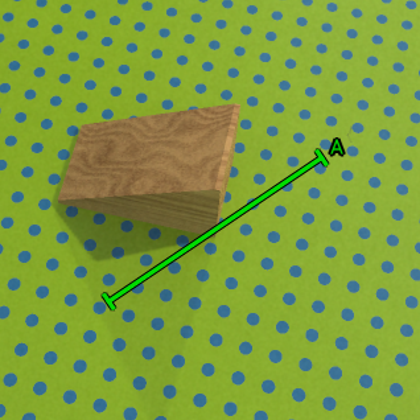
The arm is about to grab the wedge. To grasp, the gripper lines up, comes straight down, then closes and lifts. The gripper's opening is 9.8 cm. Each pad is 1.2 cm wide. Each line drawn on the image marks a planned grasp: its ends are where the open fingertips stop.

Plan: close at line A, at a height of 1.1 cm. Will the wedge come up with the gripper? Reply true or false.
false
